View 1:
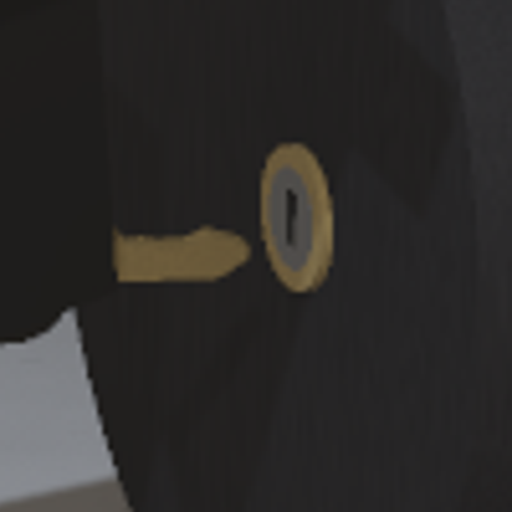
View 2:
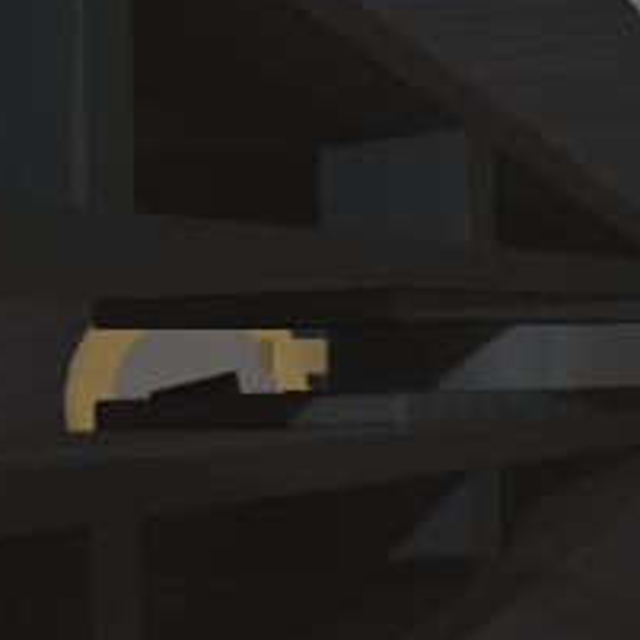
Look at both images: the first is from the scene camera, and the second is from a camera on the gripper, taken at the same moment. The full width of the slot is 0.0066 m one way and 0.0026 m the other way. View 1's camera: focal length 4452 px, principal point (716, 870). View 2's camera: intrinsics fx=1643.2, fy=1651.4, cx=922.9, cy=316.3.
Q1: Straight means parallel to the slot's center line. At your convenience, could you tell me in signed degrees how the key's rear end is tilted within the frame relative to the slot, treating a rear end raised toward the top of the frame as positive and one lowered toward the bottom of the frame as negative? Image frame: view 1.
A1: +3°

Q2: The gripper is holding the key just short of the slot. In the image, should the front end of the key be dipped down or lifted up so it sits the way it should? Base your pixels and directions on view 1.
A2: up

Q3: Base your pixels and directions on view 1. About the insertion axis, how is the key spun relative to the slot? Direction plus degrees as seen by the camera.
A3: CW 12°

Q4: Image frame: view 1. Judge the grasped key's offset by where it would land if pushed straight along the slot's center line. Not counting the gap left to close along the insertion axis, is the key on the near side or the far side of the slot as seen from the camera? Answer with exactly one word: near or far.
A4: near

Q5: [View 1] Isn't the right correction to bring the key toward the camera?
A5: No

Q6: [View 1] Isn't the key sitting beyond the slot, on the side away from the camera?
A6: No

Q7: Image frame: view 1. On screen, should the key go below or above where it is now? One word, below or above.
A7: above
